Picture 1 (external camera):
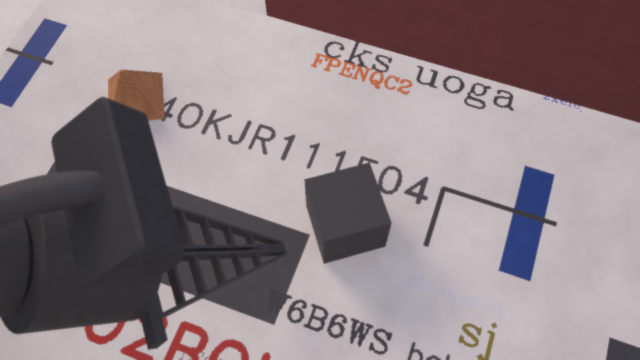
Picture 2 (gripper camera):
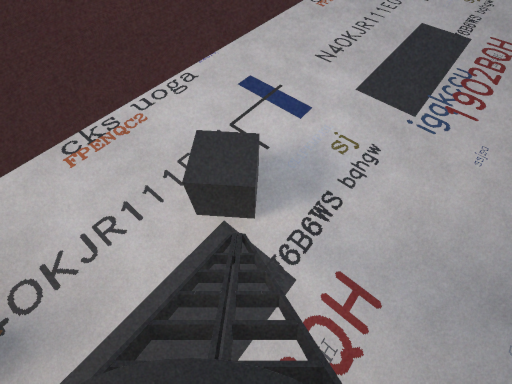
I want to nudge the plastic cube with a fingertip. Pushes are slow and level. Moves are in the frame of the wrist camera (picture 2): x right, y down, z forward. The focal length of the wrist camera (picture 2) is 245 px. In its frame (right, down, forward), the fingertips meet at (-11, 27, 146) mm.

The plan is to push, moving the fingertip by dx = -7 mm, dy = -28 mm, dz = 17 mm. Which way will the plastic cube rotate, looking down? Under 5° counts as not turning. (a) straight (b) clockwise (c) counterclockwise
a

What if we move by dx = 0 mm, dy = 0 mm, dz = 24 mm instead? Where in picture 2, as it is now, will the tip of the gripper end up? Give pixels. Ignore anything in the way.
(240, 230)

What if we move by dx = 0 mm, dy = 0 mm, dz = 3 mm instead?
(237, 236)

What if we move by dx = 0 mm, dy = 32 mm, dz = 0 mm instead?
(237, 290)
